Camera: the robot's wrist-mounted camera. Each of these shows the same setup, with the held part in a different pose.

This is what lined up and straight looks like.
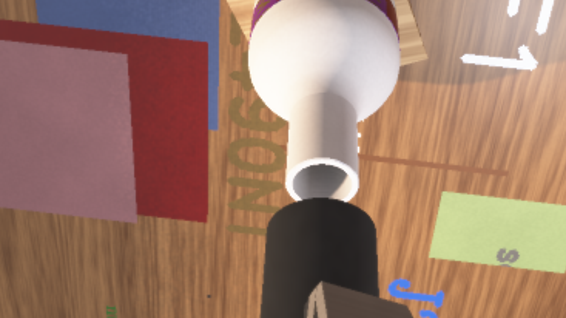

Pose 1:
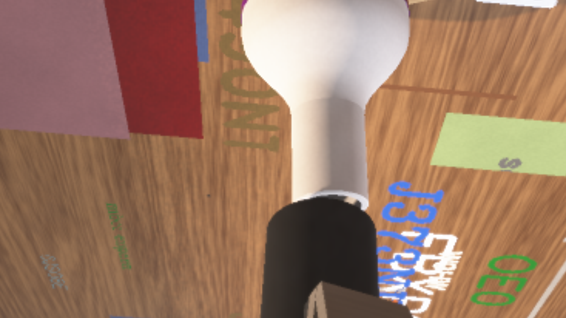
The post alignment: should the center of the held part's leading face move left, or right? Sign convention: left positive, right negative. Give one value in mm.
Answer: -1.6

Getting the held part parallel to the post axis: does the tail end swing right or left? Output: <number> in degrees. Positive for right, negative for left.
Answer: 2

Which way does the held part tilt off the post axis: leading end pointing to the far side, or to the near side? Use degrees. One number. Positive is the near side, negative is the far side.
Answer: -20

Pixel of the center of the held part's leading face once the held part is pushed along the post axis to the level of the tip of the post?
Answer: (320, 206)

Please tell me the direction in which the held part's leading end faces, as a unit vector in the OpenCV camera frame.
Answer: [0.01, -0.71, 0.70]

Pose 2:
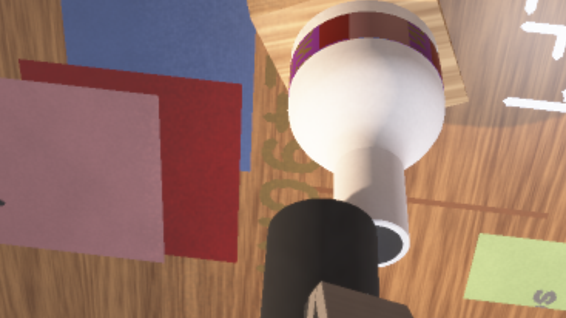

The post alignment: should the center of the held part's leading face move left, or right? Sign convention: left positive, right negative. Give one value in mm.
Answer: -8.0

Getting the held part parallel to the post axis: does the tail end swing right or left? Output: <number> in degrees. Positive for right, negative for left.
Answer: 0

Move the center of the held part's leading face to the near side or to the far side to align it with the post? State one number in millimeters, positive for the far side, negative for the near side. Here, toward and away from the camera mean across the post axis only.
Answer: 3.4

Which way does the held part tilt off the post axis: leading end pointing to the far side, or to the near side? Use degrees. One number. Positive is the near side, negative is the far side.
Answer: 0

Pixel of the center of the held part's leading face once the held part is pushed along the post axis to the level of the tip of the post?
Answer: (322, 232)

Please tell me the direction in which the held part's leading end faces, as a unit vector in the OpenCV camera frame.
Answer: [0.02, -0.71, 0.70]

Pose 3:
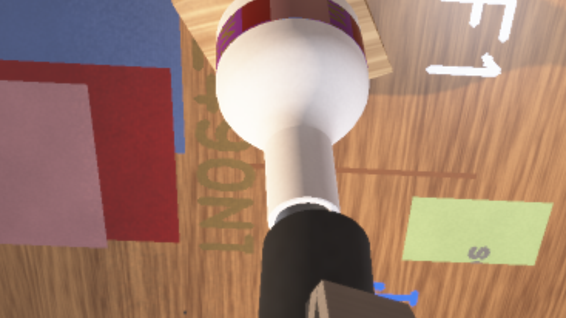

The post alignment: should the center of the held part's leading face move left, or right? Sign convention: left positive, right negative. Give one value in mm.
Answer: 1.5

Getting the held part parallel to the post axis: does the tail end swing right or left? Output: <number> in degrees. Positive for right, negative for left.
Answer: 3

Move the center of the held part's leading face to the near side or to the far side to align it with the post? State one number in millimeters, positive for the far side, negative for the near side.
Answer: 0.8

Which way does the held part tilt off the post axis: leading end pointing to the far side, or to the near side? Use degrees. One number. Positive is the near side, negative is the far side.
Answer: -12

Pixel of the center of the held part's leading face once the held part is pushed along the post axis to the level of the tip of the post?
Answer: (313, 218)

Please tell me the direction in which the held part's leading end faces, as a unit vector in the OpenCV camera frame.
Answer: [-0.01, -0.60, 0.80]

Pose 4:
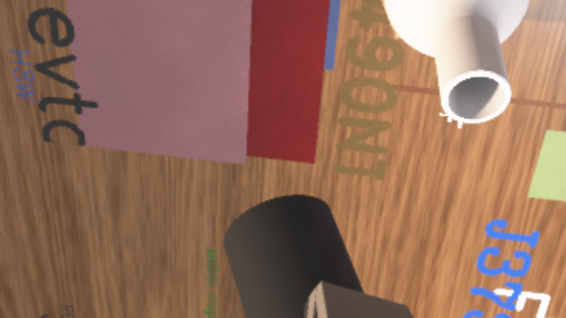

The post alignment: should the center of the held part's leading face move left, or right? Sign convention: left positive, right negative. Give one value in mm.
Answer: -34.4

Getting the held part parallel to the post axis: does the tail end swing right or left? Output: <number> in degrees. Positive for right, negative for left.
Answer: -18

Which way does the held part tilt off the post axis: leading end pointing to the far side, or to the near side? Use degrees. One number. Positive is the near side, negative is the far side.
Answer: 10

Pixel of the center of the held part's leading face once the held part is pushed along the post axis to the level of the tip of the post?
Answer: (285, 105)

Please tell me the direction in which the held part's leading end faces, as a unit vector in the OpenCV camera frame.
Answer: [-0.31, -0.77, 0.56]

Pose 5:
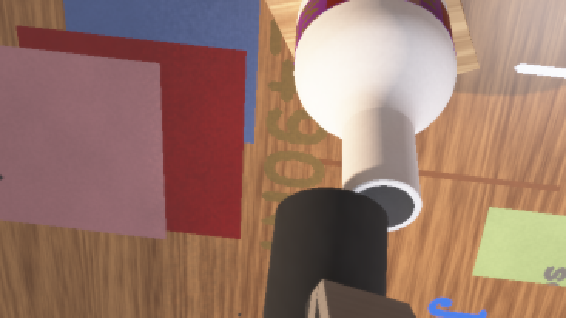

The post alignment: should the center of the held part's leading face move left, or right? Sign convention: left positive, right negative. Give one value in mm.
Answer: -7.9

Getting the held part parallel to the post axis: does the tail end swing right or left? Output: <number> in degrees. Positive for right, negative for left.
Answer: 4

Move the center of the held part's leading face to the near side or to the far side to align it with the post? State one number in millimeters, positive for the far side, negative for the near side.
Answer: 0.0

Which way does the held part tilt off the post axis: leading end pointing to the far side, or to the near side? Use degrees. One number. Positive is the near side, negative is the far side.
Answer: 10

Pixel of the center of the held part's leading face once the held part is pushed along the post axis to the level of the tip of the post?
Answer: (331, 208)

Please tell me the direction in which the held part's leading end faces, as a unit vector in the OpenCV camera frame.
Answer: [0.08, -0.83, 0.56]

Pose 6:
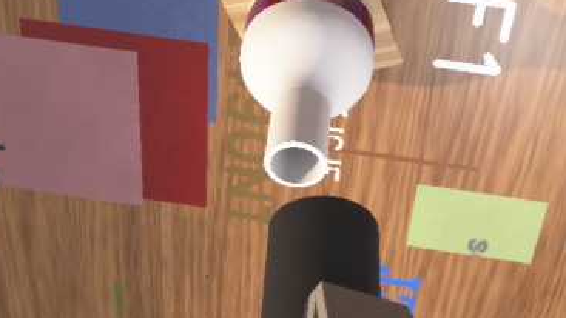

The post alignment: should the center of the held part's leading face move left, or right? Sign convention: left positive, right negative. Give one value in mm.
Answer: 5.9

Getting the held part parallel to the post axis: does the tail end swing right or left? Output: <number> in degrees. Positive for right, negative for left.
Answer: -2

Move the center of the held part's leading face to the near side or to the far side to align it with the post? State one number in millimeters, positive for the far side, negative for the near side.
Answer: 14.0

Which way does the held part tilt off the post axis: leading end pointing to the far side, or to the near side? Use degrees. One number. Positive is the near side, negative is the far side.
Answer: 3

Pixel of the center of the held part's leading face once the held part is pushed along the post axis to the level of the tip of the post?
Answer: (331, 114)

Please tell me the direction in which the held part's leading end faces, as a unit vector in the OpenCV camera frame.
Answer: [0.03, -0.74, 0.67]

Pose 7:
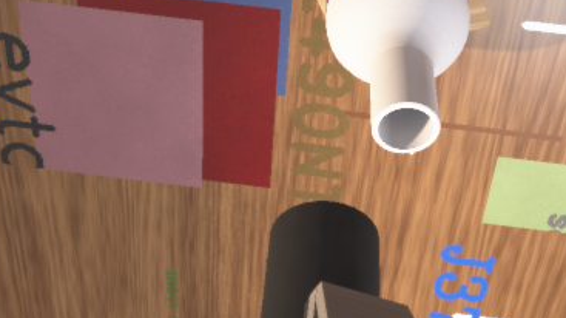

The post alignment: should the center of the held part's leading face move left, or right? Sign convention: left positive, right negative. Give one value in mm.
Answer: -14.3

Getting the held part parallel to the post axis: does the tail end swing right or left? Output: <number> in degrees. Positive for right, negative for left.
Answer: 1

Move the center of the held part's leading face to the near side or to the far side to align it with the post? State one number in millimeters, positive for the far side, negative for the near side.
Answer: -0.9

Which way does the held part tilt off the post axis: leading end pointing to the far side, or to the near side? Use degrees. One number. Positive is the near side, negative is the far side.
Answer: -2

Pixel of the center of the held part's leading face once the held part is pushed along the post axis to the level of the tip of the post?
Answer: (327, 135)

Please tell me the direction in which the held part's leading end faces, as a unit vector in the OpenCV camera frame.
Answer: [0.04, -0.68, 0.73]
